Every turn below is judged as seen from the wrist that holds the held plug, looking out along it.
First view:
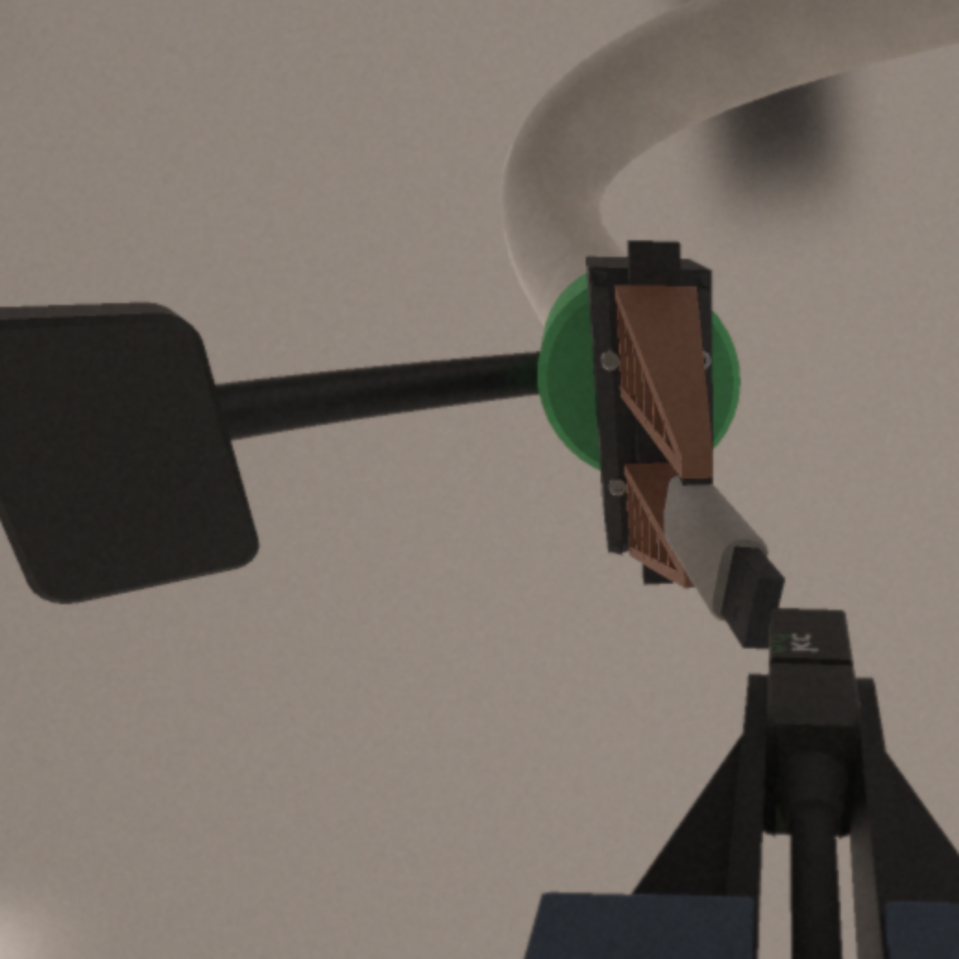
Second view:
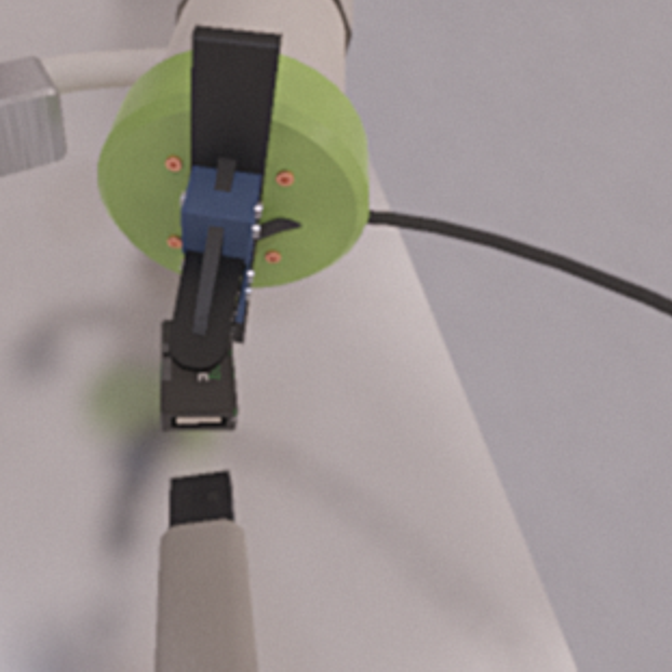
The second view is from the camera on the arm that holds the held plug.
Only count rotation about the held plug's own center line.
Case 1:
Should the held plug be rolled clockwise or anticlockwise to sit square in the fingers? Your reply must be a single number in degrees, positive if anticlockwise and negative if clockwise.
-11
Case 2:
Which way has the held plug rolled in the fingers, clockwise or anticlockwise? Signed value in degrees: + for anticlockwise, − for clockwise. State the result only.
11
